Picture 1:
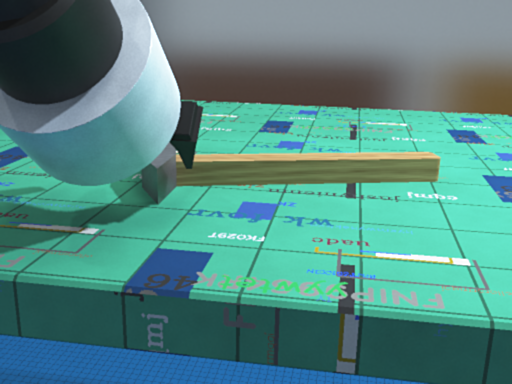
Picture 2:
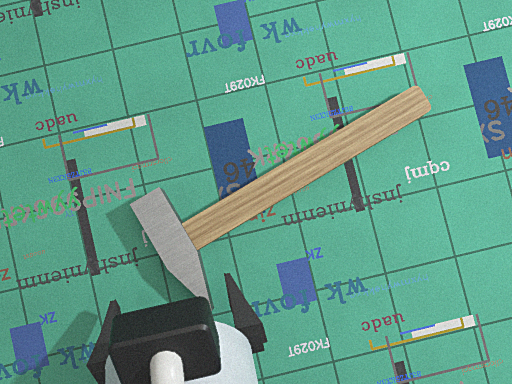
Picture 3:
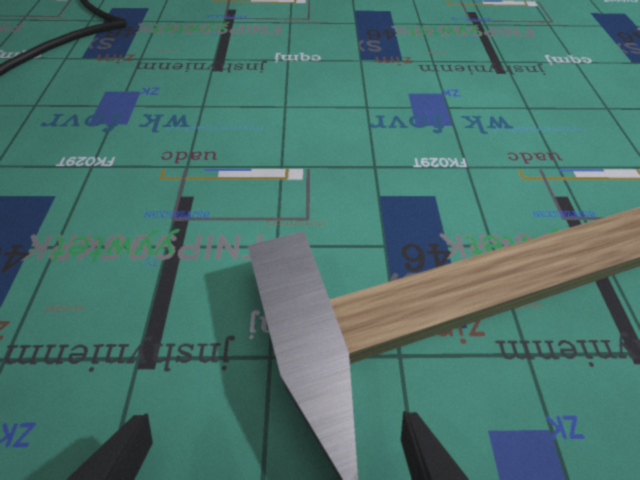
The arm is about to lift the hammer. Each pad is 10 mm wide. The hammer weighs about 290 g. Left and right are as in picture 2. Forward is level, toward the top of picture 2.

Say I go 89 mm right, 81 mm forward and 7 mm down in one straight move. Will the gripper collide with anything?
Yes
